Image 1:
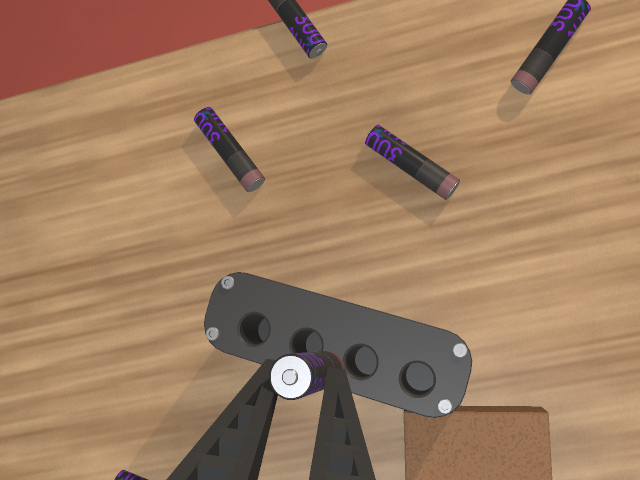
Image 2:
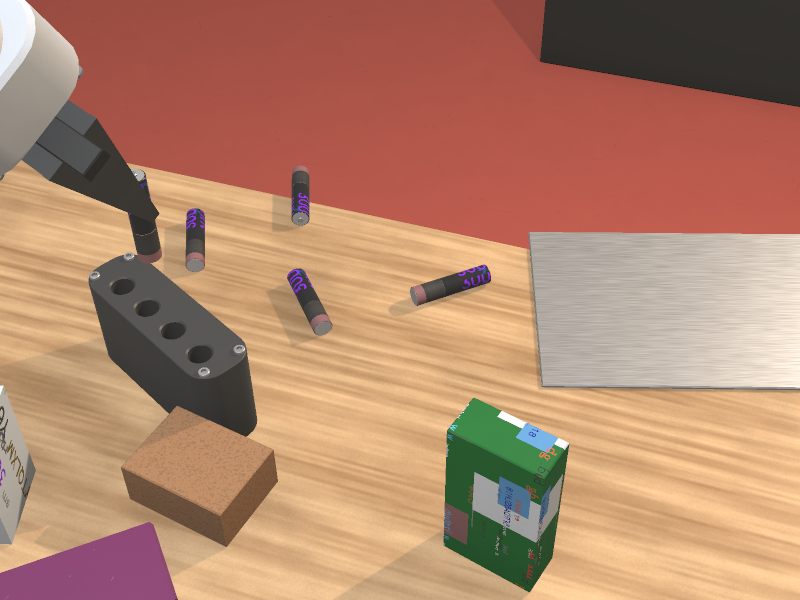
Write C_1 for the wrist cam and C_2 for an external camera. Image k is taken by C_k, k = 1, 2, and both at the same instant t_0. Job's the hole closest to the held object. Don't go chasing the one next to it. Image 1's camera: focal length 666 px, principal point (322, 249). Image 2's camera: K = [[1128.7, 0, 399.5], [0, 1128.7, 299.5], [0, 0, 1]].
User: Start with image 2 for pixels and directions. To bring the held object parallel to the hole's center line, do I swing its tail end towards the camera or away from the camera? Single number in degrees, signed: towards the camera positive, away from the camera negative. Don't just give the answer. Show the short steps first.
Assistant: If it were straight, the held object would be seen about 50° from end-on
It's seen about 50° from end-on
Its tail end leans 50 - 50 = 0°
=> 0
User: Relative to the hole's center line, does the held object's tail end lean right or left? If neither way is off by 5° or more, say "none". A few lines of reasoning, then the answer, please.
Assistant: Tip at (150, 256)
20 mm back along its center line: (142, 220)
If it were straight, that would be at (142, 220)
The difference has a component of 0.0 px left
At about 2.41 px/mm, that's 0.0 / 2.41 = 0.0 mm
Its tail end leans asin(0.0 / 20) = 0° that way
=> none
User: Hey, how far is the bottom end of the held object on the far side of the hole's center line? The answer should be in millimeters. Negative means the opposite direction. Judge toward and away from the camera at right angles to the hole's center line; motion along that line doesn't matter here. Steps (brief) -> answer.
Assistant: Tip at (150, 256), hole at (172, 329)
Gap along the axis ≈ 44.8 mm
Pushed straight in, it lands at (166, 327)
Its miss has a component of 3.1 px away from the camera
Scale that way ≈ 1.5 px/mm
Offset = 3.1 / 1.5 = 2.1 mm
=> 2.1
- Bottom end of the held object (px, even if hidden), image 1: (327, 368)
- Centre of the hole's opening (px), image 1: (360, 361)
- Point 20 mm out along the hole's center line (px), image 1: (351, 363)
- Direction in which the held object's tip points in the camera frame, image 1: [0.20, 0.13, 0.97]
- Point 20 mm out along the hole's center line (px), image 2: (166, 298)
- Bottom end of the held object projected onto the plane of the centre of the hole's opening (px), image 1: (351, 363)
